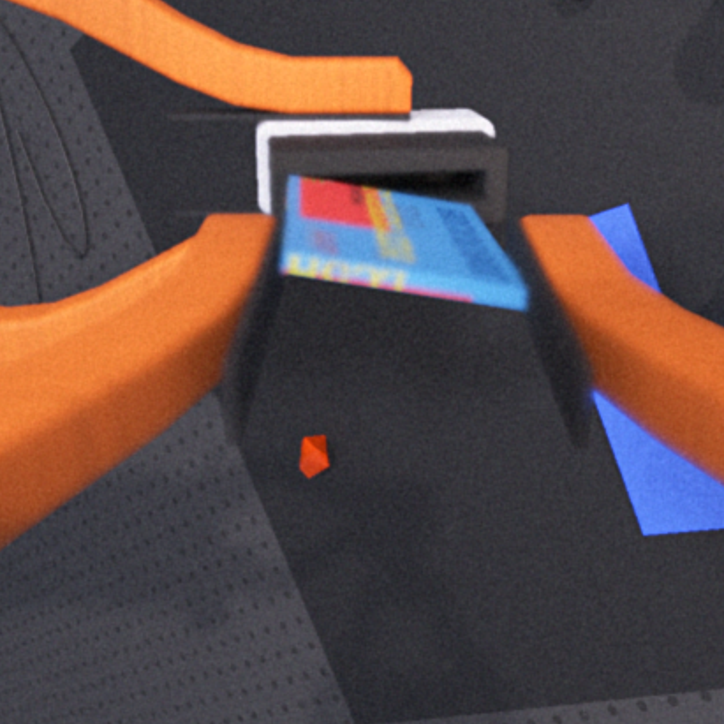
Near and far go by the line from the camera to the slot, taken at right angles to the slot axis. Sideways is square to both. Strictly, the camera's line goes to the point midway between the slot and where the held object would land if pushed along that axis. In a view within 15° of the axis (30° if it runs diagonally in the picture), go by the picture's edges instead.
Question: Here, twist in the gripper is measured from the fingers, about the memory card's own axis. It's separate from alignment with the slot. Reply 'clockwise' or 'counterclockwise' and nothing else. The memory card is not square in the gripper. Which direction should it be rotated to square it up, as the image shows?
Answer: counterclockwise

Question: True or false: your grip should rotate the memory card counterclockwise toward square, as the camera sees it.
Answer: True

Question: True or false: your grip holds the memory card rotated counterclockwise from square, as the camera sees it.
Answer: False

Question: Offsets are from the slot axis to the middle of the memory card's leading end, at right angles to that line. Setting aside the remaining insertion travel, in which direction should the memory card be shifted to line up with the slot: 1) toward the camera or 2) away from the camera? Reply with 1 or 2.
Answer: 2

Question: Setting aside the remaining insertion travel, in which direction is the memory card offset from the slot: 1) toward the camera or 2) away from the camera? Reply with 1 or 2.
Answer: 1

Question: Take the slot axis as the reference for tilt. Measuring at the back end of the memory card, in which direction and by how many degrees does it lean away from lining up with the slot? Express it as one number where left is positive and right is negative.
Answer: +3°

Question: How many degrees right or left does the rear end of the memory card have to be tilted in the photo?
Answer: 3° right.

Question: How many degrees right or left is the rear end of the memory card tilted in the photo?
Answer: 3° left.

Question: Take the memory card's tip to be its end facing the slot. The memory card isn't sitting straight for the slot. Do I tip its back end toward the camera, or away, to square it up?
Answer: Away

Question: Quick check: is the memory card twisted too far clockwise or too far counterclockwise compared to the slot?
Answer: clockwise

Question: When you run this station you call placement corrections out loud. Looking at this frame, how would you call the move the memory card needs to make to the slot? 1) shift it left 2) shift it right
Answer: 2

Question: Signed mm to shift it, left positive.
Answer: -2.0 mm
